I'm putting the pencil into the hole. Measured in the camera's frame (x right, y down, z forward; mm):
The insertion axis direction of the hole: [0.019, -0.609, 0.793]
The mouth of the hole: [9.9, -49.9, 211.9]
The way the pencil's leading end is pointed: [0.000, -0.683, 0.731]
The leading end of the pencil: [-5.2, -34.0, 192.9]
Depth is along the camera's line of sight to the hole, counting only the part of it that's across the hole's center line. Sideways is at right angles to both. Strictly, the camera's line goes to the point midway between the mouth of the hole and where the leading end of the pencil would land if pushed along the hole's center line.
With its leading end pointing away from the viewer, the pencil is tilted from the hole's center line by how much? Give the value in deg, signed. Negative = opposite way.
-5.5

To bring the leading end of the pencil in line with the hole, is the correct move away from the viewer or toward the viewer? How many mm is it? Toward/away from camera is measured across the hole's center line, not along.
Toward, 1 mm

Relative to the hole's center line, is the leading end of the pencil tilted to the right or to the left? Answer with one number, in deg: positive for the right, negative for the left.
-1.2

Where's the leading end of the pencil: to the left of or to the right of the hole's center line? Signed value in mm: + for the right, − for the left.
-15
